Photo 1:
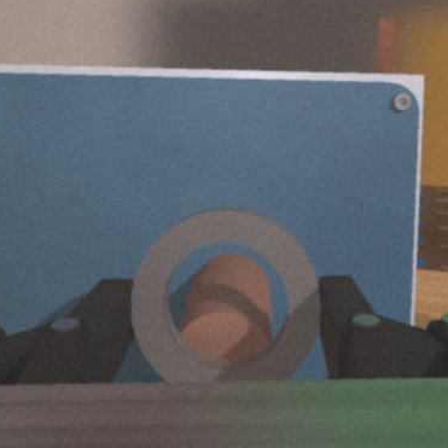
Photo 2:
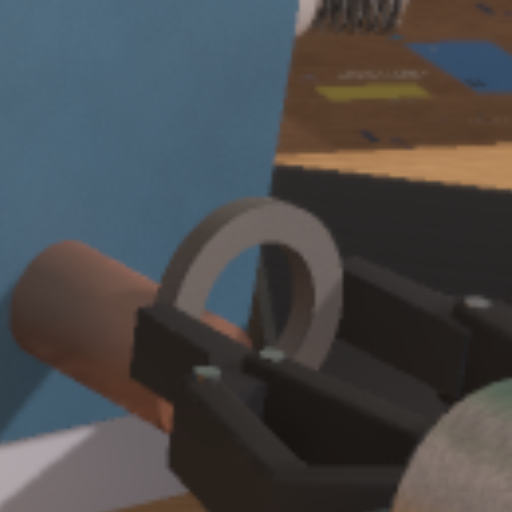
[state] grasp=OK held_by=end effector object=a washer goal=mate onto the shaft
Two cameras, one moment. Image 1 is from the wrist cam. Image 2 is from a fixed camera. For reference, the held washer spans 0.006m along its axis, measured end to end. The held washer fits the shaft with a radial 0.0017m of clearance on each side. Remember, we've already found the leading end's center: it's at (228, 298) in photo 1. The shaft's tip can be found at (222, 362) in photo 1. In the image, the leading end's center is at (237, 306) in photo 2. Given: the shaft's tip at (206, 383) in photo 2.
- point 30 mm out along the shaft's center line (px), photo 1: (212, 438)
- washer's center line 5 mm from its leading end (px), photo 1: (225, 304)
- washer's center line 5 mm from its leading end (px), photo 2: (254, 313)
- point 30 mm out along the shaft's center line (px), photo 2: (316, 444)
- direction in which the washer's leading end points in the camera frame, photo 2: [-0.59, -0.42, 0.69]
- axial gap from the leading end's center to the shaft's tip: 0.0035 m
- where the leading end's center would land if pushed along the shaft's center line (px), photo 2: (224, 299)
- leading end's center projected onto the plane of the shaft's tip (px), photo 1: (229, 292)
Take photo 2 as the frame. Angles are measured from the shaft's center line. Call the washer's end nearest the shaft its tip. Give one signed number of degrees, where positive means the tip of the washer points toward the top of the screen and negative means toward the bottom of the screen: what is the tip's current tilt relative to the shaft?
-3
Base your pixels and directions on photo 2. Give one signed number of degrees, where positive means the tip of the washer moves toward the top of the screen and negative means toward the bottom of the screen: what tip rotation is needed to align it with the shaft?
3
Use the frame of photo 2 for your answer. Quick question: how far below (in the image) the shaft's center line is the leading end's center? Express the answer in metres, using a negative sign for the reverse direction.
-0.0148
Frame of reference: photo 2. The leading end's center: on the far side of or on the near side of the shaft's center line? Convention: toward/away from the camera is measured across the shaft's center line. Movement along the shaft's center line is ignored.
near side
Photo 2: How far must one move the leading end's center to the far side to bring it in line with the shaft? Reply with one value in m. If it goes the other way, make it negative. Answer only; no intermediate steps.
0.0067
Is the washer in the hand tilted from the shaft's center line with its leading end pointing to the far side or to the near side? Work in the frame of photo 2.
far side
